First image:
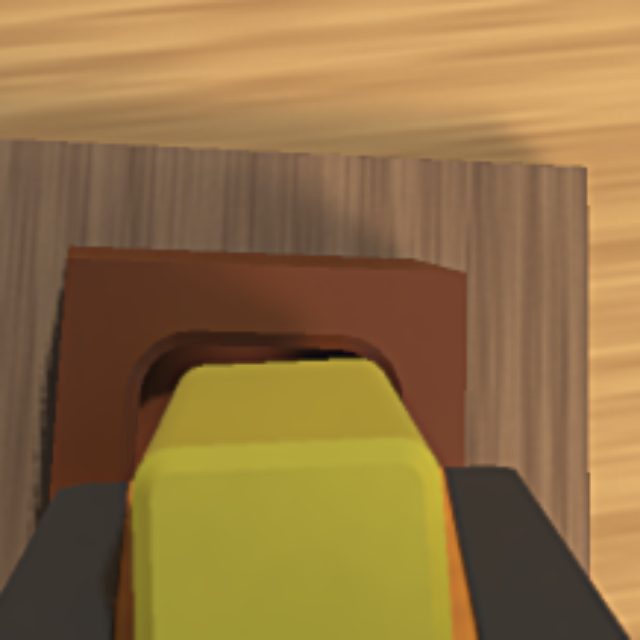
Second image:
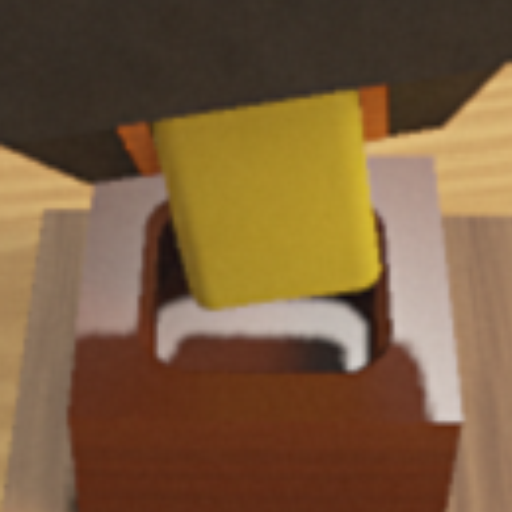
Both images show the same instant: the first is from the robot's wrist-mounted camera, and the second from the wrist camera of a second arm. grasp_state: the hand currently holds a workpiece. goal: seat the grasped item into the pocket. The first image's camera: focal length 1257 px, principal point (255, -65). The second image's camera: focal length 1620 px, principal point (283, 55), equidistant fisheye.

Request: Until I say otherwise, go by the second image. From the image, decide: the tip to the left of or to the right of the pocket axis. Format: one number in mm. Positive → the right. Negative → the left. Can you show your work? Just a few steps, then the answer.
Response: Tip at (280, 241), pocket at (265, 277)
Gap along the axis ≈ 3.0 mm
Pushed straight in, it lands at (279, 266)
Its miss has a component of 14.4 px to the right
Scale that way ≈ 12.01 px/mm
Offset = 14.4 / 12.01 = 1.2 mm
Answer: 1.2
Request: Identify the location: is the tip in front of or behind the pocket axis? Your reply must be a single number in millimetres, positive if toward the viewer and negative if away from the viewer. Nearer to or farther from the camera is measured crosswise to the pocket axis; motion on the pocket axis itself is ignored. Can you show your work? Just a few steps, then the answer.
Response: The second image: tip at (280, 241), pocket at (265, 277)
The first image: tip at (286, 472), pocket at (262, 481)
Let g be the gap along the axis, d the offset away from the second image's camera, and s the offset to the right in the second image
s ≈ 1.2 mm
In the second image it looks 3.0 mm out along the axis: 0.68 g + 0.73 d = 3.0
In the first image it looks 0.4 mm out along the axis: 0.26 g - 0.79 d + 0.55 s = 0.4
Solving: g = 3.0 mm, d = 1.3 mm
Answer: -1.3
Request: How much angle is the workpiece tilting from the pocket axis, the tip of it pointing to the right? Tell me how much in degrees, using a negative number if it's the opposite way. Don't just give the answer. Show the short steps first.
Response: Tip at (280, 241)
10 mm back along its center line: (264, 152)
If it were straight, that would be at (283, 152)
The difference has a component of 18.8 px to the left
At about 12.8 px/mm, that's 18.8 / 12.8 = 1.5 mm
Its rear end leans asin(1.5 / 10) = 9° that way, so its tip points to the right
Answer: 9
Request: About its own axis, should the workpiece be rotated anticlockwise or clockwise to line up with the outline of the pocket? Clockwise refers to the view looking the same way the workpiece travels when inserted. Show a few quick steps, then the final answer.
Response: Across its tip, its midline runs from (202, 254) to (359, 229)
Matched to the pocket, that would run from (202, 249) to (359, 234)
So it's rolled about 5° anticlockwise
Answer: Clockwise
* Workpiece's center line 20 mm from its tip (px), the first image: (289, 552)
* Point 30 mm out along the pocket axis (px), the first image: (346, 626)
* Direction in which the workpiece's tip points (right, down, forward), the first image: [0.01, 0.20, 0.98]
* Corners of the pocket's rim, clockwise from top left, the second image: (159, 199), (371, 201), (381, 363), (148, 360)
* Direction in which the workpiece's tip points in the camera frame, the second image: [0.13, 0.77, 0.62]
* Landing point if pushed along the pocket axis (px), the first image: (279, 462)
